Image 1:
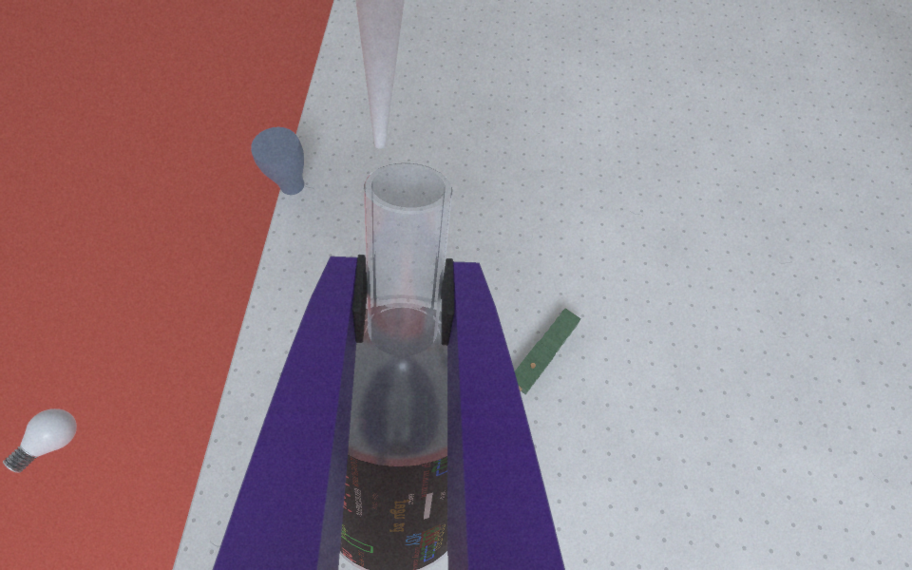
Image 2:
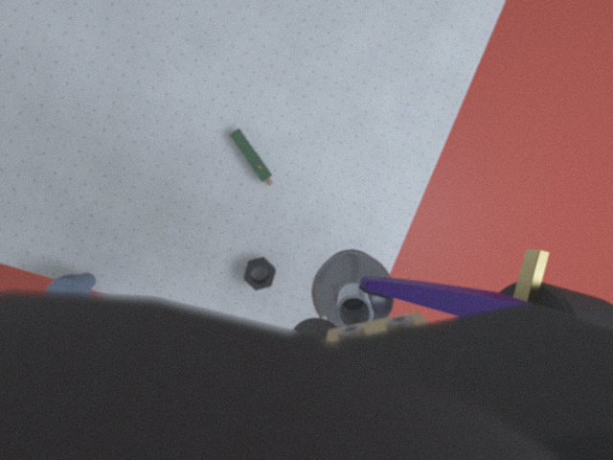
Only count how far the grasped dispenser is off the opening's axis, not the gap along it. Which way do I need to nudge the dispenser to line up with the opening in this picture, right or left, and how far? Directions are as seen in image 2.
Right, 14.8 mm
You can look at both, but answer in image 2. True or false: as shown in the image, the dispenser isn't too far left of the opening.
False
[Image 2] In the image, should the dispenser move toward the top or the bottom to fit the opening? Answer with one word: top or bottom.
top
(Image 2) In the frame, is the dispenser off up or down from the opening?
down
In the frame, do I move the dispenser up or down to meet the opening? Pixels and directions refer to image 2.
up
